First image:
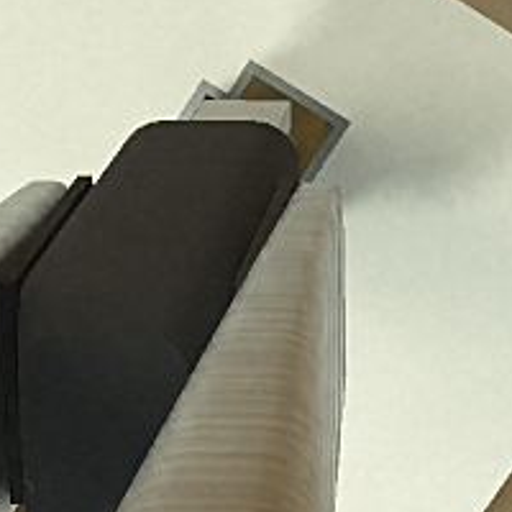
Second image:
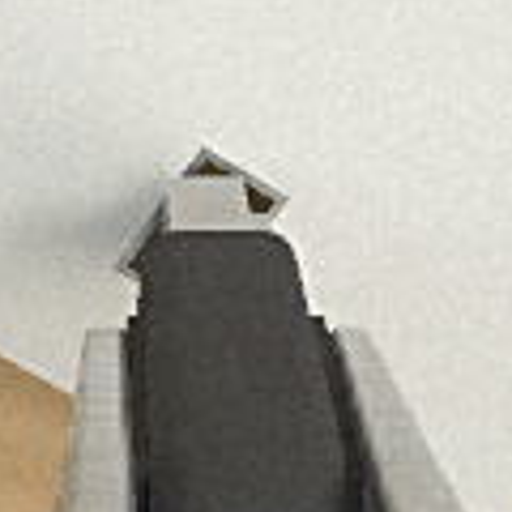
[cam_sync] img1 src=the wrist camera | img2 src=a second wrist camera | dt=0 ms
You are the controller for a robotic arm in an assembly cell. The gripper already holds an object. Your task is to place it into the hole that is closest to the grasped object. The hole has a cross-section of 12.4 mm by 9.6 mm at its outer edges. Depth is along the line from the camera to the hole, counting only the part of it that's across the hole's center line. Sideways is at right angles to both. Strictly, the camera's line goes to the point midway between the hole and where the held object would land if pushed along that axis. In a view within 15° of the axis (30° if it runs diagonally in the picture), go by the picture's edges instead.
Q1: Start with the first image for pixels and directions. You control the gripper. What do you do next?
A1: Roll the object 33° clockwise, as seen from its tail end. Then push it straight in.
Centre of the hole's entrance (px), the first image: x=252, y=164
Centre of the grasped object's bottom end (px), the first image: x=249, y=172
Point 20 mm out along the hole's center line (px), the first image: x=204, y=257
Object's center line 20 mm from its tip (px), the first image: x=200, y=267
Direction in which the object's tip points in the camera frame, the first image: [0.00, -0.20, 0.98]
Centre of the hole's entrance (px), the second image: x=200, y=233
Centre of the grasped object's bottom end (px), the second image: x=202, y=237
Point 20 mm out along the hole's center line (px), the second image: x=218, y=359
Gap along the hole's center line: 1.1 mm
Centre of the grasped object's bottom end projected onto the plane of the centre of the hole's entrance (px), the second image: x=201, y=231
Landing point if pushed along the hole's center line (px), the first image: x=251, y=167
